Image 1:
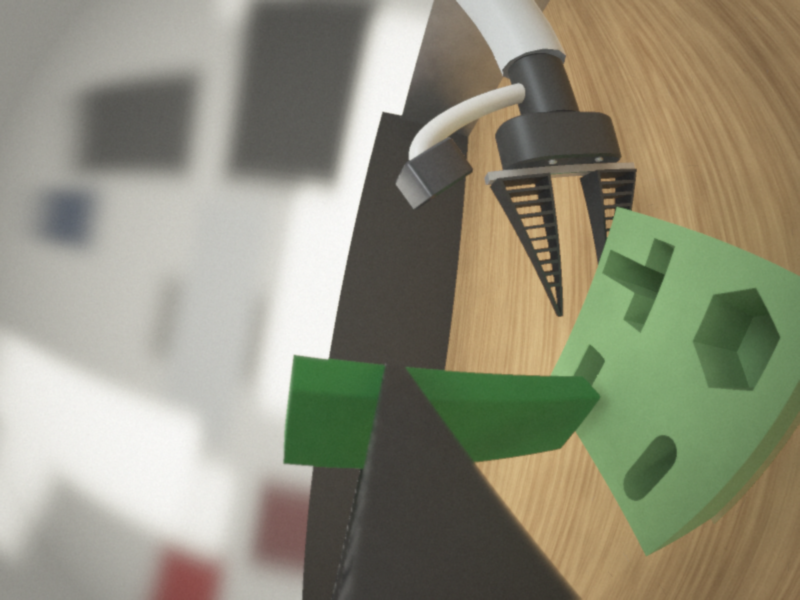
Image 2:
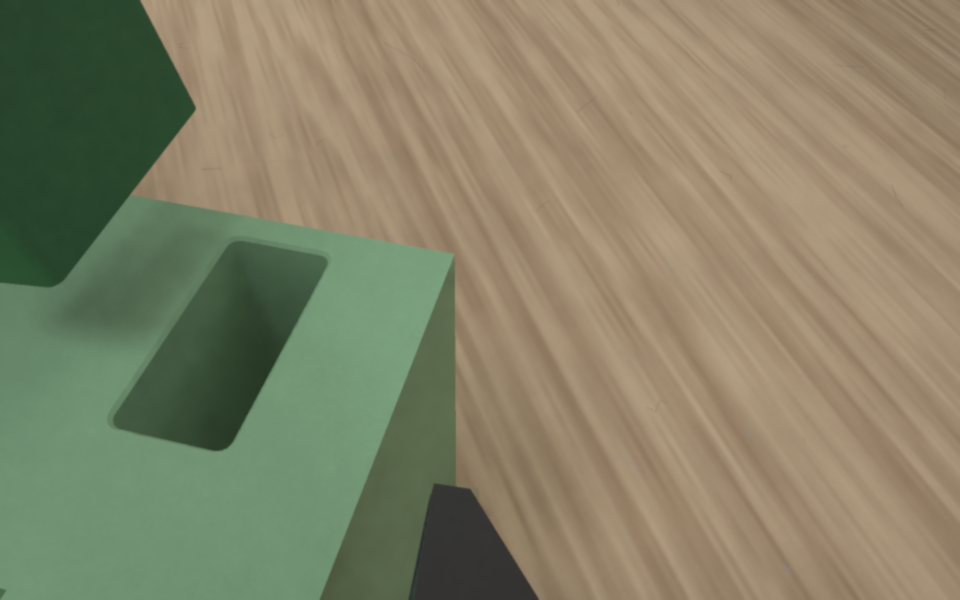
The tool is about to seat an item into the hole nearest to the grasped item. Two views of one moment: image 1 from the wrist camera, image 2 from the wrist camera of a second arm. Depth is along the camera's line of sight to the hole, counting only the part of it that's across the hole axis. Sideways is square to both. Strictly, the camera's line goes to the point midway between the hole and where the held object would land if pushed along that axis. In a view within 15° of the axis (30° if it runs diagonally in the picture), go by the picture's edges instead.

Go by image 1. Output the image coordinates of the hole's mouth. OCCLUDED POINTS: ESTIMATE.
(581, 380)

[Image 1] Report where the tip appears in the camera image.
(570, 414)

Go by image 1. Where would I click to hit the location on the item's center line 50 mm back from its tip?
(502, 419)

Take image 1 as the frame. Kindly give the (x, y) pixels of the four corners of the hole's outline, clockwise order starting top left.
(589, 343), (605, 360), (573, 415), (560, 396)

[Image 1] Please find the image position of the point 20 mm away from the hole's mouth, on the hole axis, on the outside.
(557, 378)

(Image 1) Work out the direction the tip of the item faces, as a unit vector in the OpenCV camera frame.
[0.93, 0.16, 0.33]

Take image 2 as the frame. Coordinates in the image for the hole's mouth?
(228, 331)

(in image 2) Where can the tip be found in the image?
(87, 185)

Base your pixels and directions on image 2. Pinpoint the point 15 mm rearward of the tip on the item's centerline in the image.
(31, 103)

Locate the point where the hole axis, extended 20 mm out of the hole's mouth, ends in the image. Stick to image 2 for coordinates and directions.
(200, 237)

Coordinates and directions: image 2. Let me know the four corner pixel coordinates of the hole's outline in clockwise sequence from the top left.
(231, 236), (331, 254), (225, 451), (105, 423)

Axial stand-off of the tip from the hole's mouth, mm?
18.6 mm

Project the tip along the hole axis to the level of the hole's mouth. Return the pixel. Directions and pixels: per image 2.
(123, 272)

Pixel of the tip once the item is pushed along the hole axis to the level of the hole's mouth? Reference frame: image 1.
(594, 414)

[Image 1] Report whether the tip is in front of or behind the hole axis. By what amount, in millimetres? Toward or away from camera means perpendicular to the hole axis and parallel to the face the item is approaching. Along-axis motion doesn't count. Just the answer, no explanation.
In front, 13.7 mm

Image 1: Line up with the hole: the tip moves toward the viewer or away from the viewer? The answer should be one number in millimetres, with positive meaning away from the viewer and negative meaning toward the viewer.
13.7

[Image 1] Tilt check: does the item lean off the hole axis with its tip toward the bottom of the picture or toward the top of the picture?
Up

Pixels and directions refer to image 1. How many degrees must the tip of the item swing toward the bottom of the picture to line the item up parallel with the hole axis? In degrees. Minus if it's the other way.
3

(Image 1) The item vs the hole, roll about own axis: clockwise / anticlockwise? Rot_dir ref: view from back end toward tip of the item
Clockwise

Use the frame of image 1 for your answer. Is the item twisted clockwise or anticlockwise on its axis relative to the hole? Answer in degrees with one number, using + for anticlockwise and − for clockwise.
-2

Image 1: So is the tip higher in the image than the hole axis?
No

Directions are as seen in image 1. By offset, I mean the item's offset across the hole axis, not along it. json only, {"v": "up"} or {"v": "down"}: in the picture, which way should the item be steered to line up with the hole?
{"v": "up"}

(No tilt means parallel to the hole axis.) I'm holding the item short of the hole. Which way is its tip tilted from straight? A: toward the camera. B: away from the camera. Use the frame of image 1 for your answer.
B

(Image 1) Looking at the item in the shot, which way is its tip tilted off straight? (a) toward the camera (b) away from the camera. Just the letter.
b

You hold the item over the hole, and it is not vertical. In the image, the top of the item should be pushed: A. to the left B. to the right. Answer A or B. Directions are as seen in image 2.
B

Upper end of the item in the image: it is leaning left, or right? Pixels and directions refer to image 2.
left
